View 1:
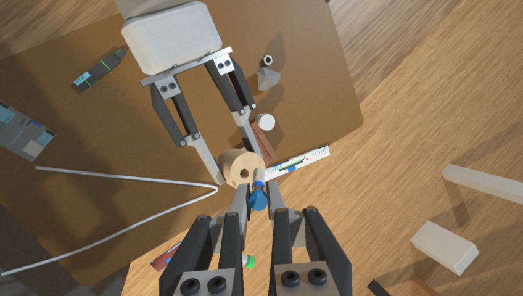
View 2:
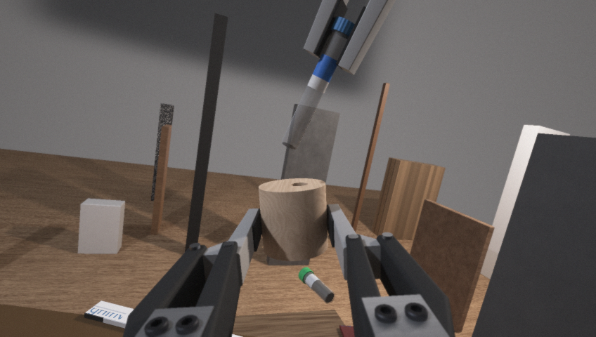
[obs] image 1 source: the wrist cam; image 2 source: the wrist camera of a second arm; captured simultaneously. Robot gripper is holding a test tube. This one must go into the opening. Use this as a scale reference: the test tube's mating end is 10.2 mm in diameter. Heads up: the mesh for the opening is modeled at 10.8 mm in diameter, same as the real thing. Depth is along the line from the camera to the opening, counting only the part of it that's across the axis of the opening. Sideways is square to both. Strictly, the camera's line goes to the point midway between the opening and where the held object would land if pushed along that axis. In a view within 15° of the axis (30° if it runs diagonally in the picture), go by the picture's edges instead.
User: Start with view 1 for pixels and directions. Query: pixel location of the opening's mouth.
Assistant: [244, 173]
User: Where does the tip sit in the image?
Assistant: [258, 172]
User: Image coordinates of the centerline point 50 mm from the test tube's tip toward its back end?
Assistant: [258, 190]
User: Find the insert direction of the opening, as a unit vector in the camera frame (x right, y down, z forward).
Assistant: [-0.52, -0.12, 0.85]
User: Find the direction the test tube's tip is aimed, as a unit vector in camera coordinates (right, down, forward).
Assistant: [-0.02, -0.18, 0.98]
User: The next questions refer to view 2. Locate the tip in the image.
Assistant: [288, 145]
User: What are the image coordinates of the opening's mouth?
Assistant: [299, 184]
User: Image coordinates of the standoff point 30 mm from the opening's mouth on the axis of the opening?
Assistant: [296, 136]
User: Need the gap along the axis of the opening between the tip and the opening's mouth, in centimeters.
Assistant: 2.47 cm
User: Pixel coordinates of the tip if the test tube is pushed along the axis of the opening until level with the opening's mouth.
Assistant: [291, 186]
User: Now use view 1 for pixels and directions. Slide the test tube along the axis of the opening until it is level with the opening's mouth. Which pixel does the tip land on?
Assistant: [246, 167]
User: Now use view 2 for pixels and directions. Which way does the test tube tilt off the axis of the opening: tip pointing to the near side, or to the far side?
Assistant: Far side
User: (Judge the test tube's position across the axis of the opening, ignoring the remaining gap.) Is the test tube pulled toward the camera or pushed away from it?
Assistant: pulled
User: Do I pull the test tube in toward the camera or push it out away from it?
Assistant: Push it out away from the camera, 4.4 mm.
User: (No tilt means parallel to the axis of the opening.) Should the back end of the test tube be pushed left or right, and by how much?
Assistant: Left, 28.1°
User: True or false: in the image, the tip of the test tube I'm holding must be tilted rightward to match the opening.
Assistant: True
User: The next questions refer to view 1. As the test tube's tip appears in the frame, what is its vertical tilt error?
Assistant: Tip tilted up
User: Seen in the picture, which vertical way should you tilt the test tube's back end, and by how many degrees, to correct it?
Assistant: Up, 15.2°
